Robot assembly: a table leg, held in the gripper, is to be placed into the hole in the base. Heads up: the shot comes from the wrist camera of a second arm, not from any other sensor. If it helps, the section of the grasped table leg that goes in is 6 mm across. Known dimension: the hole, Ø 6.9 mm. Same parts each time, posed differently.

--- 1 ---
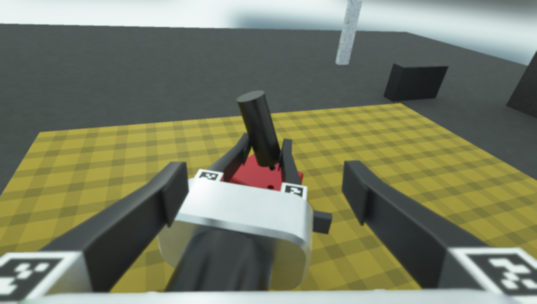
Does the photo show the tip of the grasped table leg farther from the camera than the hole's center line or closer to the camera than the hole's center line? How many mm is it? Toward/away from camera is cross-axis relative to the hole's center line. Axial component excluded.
closer, 0.1 mm

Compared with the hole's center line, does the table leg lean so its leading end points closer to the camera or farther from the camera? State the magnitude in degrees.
closer, 3 degrees

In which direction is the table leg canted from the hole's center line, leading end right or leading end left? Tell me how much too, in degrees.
right, 20 degrees
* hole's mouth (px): (270, 187)
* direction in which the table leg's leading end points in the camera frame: [0.26, 0.85, 0.45]

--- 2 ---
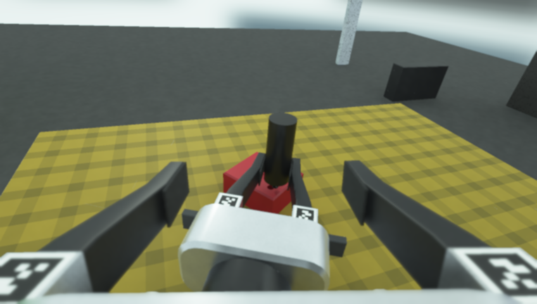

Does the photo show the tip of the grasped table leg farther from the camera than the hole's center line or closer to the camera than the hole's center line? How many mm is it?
closer, 2.1 mm

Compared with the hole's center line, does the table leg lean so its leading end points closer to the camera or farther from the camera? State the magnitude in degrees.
0 degrees

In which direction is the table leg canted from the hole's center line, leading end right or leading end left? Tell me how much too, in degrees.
0 degrees
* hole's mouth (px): (270, 187)
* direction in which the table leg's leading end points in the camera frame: [-0.08, 0.84, 0.53]

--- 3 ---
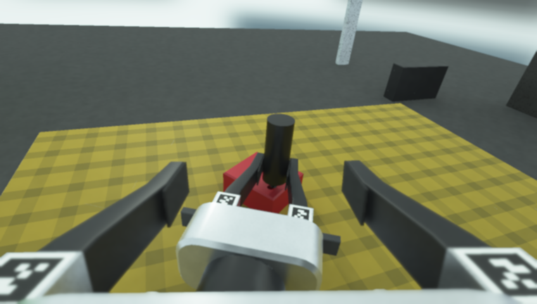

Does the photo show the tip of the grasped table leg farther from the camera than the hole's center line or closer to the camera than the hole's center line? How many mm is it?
farther, 1.7 mm

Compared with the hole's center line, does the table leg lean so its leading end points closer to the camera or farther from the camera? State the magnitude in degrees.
0 degrees

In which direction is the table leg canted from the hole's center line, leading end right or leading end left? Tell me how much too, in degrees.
0 degrees
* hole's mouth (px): (270, 187)
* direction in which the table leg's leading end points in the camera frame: [-0.08, 0.84, 0.53]

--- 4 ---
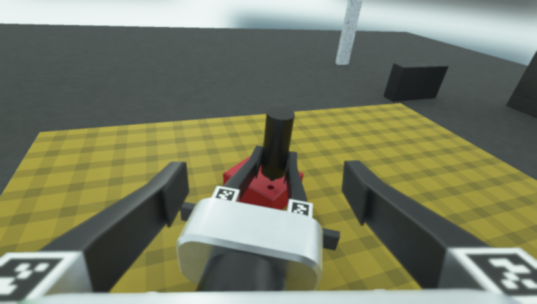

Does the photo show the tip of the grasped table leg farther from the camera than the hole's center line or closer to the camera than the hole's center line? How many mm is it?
farther, 4.6 mm

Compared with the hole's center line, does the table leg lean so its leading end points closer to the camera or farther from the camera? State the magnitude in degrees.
farther, 2 degrees

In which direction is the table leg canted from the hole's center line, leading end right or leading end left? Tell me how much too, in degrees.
left, 1 degree
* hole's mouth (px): (270, 187)
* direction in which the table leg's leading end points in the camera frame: [-0.09, 0.82, 0.57]
